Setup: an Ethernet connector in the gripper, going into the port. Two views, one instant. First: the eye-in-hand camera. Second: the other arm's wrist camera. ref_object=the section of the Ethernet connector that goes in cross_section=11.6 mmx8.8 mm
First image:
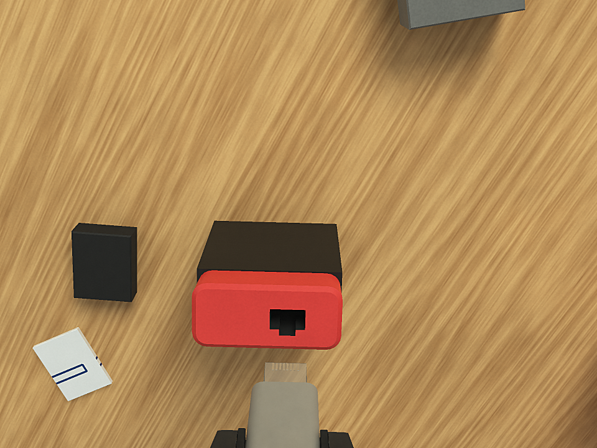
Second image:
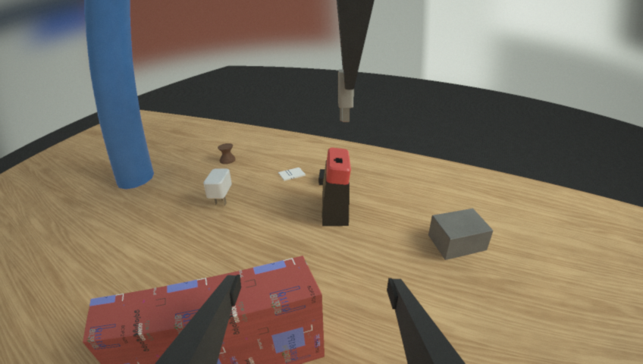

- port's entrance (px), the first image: (287, 319)
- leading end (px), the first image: (285, 372)
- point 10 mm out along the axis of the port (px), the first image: (286, 330)
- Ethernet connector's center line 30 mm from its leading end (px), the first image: (283, 439)
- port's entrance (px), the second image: (339, 160)
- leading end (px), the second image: (345, 120)
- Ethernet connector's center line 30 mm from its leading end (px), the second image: (345, 90)
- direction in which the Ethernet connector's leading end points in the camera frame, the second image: [0.02, 0.87, 0.50]
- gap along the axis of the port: 0.0446 m
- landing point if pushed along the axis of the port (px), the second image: (339, 160)
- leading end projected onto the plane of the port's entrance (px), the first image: (288, 317)

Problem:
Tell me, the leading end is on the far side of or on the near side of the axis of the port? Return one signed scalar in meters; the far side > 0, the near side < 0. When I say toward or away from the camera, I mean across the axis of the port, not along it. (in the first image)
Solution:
-0.0008

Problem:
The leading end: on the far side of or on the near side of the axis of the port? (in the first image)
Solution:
near side

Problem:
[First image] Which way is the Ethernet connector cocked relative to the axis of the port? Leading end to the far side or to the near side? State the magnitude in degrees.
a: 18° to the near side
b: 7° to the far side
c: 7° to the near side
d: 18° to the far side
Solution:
c

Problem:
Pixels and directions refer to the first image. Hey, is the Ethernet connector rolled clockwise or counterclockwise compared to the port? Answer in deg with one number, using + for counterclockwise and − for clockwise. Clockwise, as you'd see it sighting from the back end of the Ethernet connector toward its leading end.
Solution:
0

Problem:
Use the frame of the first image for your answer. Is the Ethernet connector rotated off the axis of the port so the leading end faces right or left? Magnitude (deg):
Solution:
left, 1°
